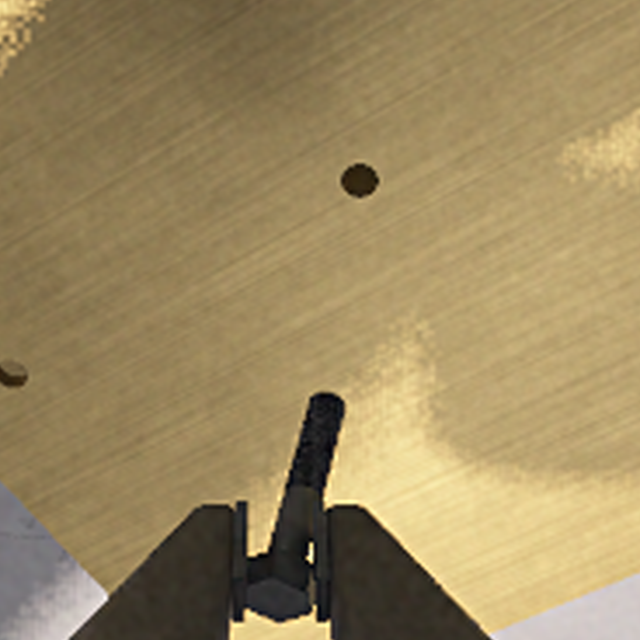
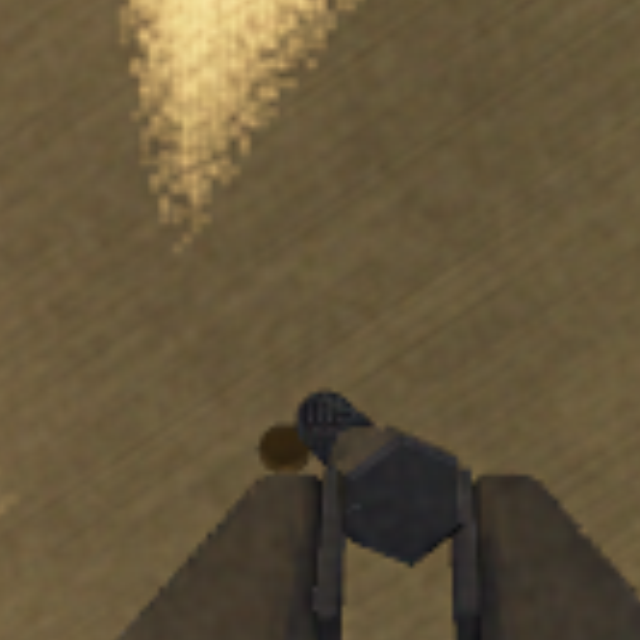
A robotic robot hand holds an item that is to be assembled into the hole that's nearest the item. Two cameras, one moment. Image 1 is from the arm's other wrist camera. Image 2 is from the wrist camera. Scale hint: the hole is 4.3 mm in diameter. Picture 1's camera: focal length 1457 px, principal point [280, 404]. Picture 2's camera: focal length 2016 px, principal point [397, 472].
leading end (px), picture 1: [327, 404]
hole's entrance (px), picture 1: [359, 180]
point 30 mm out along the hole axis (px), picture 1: [354, 319]
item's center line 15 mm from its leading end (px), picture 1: [300, 508]
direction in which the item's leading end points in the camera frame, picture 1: [0.20, -0.66, 0.72]
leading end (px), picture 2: [323, 419]
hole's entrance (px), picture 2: [285, 449]
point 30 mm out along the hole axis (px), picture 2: [288, 584]
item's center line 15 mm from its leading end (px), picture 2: [365, 461]
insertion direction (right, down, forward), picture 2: [-0.06, -0.31, 0.95]
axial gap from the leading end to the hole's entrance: 29 mm
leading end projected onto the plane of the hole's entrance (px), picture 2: [314, 314]
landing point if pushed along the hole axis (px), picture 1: [335, 263]
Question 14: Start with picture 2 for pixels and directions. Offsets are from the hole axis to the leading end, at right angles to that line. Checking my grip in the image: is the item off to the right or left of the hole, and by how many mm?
Right, 3 mm
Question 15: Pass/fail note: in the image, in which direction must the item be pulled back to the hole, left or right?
Left
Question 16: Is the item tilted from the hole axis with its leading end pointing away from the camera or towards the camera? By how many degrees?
7° away
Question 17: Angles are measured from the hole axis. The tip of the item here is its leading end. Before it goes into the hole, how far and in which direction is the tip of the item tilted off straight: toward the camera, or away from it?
7° away from the camera
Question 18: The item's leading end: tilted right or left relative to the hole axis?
left
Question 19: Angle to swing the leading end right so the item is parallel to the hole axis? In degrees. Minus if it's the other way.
8
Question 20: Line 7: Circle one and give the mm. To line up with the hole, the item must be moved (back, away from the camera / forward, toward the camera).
Back, away from the camera, 11 mm
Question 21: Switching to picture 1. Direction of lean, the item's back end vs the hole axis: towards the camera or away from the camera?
away
